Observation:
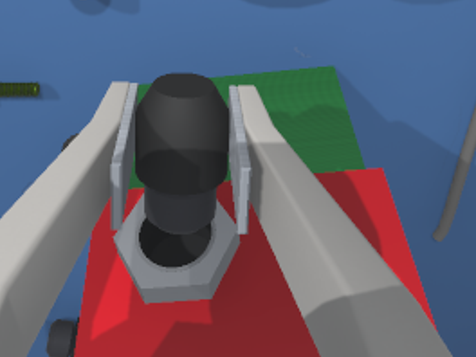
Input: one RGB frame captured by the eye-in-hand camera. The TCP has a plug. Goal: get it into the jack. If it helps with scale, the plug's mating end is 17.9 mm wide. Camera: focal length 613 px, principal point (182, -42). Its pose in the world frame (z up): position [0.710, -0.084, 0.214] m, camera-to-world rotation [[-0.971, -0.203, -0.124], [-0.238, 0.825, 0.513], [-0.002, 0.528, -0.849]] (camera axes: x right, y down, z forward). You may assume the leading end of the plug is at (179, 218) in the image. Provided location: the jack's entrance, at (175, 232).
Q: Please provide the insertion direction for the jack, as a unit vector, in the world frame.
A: [-0.36, 0.93, 0.00]
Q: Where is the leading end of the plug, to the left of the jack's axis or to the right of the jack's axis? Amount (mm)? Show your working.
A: Leading end at (179, 218), jack at (175, 232)
Gap along the axis ≈ 3.8 mm
Pushed straight in, it lands at (181, 227)
Its miss has a component of 7.5 px to the right
Scale that way ≈ 3.97 px/mm
Offset = 7.5 / 3.97 = 1.9 mm
Final answer: 1.9 mm right
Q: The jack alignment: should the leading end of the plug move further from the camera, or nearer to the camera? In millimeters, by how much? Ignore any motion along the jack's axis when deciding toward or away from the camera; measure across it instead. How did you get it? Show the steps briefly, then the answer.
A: Leading end at (179, 218), jack at (175, 232)
Gap along the axis ≈ 3.8 mm
Pushed straight in, it lands at (181, 227)
Its miss has a component of 3.0 px further from the camera
Scale that way ≈ 3.52 px/mm
Offset = 3.0 / 3.52 = 0.9 mm
Final answer: 0.9 mm nearer
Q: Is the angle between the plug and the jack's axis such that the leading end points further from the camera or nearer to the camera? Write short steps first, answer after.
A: Leading end at (179, 218)
30 mm back along its center line: (183, 107)
If it were straight, that would be at (161, 135)
The difference has a component of 28.7 px further from the camera
At about 3.19 px/mm, that's 28.7 / 3.19 = 9.0 mm
Its tail end leans asin(9.0 / 30) = 17° that way, so its leading end points nearer to the camera
Final answer: nearer
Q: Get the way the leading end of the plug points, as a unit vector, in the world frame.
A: [-0.20, 0.92, 0.34]
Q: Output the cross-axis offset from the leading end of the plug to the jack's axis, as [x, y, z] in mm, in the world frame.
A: [1.6, 0.6, 1.2]
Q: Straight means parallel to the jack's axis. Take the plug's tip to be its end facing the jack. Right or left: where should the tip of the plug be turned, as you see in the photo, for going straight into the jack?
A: right
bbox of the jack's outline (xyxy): [138, 200, 211, 267]
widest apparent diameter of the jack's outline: 74 px
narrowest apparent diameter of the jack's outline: 65 px
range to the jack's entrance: 17.0 cm
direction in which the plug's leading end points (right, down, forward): [-0.03, 0.98, 0.21]
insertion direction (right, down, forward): [0.13, 0.84, 0.52]
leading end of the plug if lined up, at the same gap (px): (173, 223)
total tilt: 22 degrees
